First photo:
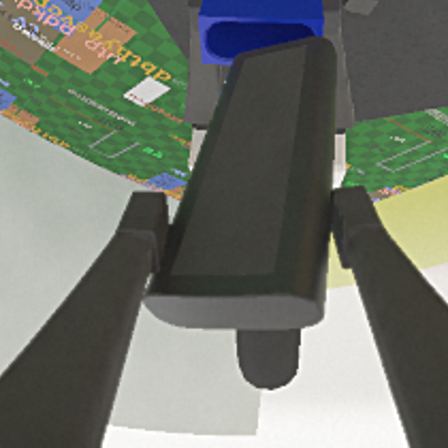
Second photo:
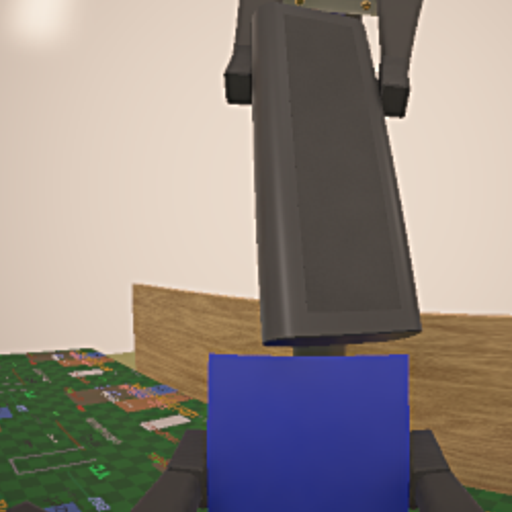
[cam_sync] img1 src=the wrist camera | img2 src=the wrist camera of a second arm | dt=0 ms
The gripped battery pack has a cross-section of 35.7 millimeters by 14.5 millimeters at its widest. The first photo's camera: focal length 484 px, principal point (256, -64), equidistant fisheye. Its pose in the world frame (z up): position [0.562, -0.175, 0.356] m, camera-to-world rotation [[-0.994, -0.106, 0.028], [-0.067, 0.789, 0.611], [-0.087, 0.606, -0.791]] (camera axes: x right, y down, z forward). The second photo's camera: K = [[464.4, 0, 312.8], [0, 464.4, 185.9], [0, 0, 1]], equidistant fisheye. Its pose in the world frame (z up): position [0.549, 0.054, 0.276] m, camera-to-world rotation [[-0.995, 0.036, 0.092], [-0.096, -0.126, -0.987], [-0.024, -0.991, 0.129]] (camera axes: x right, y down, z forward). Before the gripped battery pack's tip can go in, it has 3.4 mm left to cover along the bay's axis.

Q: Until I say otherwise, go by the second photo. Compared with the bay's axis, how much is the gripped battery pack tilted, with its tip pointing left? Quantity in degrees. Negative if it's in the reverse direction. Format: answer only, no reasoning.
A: -5

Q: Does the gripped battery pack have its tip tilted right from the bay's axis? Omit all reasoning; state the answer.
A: Yes

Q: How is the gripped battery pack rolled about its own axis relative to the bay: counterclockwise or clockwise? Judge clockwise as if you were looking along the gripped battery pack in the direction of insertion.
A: Counterclockwise

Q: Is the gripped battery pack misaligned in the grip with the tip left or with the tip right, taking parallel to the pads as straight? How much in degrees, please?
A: 10° right

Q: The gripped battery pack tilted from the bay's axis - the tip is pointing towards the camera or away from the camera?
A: Towards

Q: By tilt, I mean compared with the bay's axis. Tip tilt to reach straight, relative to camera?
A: 5° away from the camera.

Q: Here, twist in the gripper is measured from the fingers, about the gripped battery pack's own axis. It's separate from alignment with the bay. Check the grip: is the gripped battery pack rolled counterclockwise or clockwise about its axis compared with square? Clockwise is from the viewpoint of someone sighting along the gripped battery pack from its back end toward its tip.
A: Counterclockwise

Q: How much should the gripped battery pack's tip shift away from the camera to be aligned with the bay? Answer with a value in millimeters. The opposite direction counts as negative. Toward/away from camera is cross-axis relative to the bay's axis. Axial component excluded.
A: 5.0

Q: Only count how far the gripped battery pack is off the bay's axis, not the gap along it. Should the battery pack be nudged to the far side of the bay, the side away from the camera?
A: Yes

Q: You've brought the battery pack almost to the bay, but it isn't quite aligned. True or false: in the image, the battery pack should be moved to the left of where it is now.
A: True

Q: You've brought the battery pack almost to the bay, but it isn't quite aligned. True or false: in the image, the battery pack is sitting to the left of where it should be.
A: False
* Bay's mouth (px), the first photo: (260, 43)
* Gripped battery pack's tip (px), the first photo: (284, 61)
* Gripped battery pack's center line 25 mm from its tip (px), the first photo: (274, 107)
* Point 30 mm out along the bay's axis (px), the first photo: (254, 104)
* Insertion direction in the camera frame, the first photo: [0.07, -0.40, 0.91]
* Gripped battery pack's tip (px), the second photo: (345, 340)
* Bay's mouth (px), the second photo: (308, 356)
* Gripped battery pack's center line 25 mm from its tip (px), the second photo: (333, 233)
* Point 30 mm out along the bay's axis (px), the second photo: (308, 229)
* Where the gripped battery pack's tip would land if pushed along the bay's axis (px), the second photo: (345, 356)
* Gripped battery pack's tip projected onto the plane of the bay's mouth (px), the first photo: (284, 55)

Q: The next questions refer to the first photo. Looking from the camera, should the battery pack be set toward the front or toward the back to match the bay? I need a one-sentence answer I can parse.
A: It should be set toward the front.
